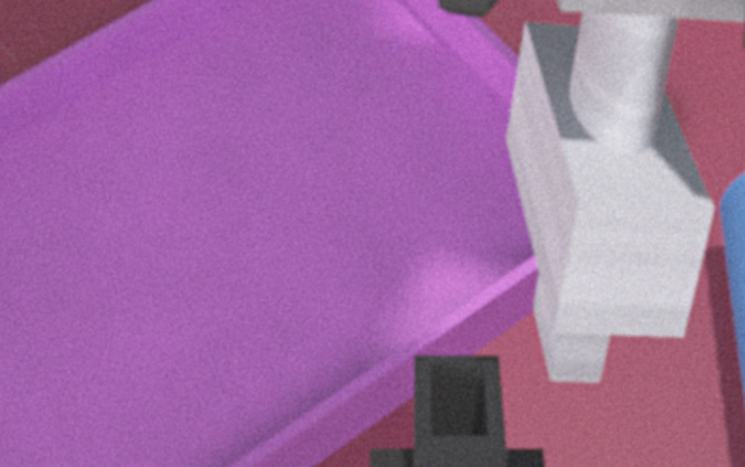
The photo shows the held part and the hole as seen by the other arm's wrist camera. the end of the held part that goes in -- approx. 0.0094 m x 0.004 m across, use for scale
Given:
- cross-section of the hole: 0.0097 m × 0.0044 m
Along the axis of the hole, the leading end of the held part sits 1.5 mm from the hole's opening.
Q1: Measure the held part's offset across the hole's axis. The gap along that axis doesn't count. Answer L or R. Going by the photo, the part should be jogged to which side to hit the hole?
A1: L
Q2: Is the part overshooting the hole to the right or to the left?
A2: right
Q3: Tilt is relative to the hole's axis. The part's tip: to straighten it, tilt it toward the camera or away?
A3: Toward, by 4.7°.
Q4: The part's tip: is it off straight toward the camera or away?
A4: Away, by 4.7°.
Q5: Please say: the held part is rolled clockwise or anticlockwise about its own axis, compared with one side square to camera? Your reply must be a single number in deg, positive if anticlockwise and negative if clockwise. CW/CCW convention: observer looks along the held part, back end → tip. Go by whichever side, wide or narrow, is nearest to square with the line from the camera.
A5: 16.2
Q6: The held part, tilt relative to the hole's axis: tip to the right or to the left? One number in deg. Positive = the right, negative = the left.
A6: -6.7
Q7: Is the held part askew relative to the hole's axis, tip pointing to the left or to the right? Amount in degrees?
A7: Left, 6.7°
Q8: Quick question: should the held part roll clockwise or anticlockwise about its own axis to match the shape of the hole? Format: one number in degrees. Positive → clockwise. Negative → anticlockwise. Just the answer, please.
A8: 5.2
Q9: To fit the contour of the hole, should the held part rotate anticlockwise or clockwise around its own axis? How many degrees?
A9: Clockwise, 5.2°
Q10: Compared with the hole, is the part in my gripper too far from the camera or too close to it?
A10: It's too far from the camera.
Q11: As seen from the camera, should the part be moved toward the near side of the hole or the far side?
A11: near
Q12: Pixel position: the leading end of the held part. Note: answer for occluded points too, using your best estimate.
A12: (565, 346)
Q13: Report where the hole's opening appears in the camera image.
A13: (458, 398)
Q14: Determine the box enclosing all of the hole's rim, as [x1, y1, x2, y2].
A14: [430, 364, 488, 436]
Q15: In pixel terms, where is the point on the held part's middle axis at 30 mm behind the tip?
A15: (627, 25)
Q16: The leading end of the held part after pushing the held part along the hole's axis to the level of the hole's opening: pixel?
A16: (564, 361)
